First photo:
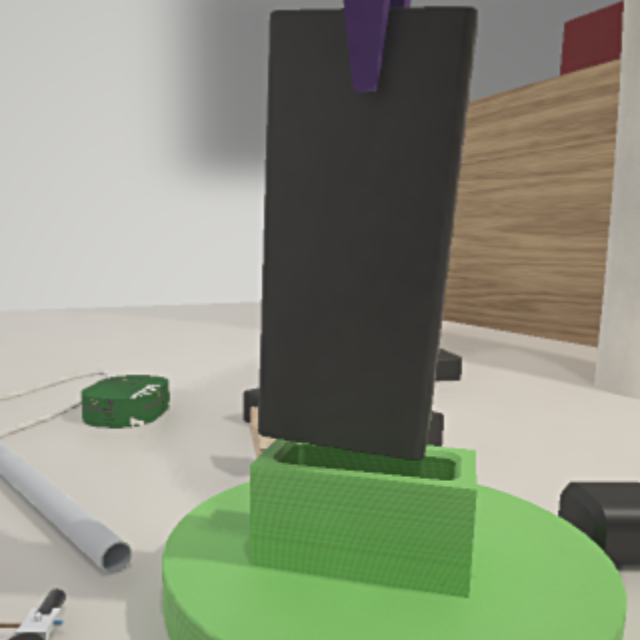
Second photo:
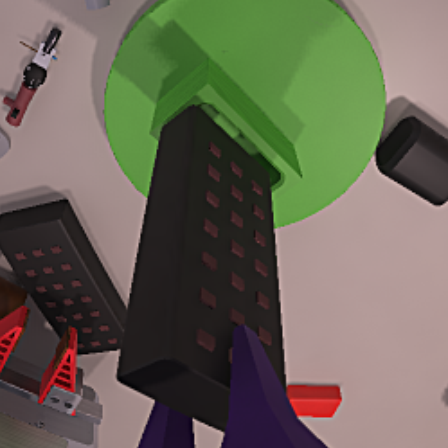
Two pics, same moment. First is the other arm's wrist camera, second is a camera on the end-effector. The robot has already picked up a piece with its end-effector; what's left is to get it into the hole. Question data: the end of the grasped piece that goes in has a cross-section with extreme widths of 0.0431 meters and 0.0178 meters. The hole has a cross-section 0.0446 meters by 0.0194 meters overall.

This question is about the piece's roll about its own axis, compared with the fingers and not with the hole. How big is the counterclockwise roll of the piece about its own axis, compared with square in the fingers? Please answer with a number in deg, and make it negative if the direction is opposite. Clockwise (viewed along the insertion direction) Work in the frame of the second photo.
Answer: 0

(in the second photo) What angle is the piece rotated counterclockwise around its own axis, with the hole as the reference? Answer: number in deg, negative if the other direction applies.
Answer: -1

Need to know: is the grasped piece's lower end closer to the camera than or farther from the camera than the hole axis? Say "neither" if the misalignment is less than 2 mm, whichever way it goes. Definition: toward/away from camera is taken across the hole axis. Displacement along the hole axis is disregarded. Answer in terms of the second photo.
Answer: Closer

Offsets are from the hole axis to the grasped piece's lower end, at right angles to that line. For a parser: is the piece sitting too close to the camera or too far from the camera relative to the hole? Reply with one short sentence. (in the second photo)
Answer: It is too close to the camera.

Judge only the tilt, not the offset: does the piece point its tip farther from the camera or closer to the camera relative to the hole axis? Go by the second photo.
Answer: Closer

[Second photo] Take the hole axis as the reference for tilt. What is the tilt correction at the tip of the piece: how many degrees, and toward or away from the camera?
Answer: 6° away from the camera
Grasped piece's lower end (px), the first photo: (343, 435)
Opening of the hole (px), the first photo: (367, 457)
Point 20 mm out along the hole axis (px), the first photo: (370, 382)
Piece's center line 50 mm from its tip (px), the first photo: (357, 244)
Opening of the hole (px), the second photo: (228, 157)
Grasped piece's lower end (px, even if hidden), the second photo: (217, 153)
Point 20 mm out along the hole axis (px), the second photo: (230, 186)
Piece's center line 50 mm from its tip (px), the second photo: (212, 255)
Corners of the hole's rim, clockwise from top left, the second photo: (168, 134), (207, 102), (285, 179), (247, 206)
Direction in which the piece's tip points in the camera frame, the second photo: [0.00, -0.53, 0.85]
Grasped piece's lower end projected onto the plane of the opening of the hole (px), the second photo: (216, 146)
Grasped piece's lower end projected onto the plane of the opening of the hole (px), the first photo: (342, 454)

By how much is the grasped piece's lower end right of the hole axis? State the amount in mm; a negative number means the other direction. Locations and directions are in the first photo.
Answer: -6

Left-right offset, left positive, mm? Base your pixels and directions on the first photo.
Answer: 6 mm

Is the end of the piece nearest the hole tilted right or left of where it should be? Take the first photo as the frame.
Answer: left

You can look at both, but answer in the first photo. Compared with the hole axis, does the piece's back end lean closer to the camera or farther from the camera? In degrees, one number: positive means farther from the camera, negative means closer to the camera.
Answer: -6
